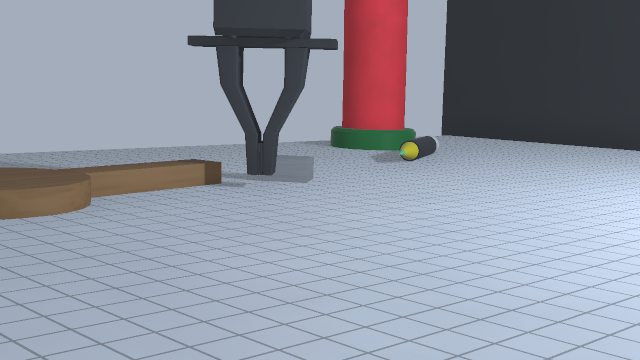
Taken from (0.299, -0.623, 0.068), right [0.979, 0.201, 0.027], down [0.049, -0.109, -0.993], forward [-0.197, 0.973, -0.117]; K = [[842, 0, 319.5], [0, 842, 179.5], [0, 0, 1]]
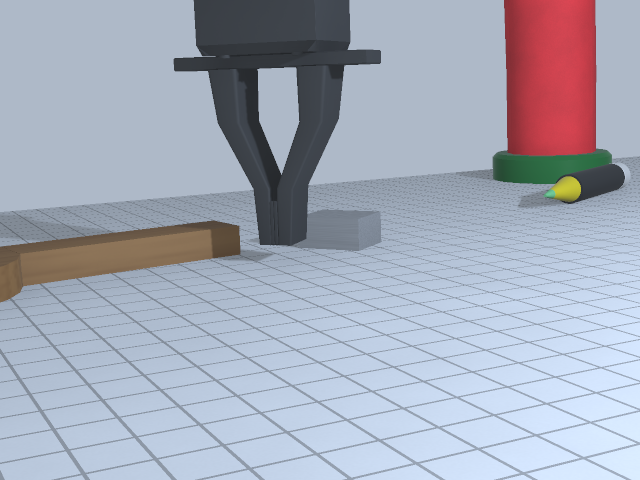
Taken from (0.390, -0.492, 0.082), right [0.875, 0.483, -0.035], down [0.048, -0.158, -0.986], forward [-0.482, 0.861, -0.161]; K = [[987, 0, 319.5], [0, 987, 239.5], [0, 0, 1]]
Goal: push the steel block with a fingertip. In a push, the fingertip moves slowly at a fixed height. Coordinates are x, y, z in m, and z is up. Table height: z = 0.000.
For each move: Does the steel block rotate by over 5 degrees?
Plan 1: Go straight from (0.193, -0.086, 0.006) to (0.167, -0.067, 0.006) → No.
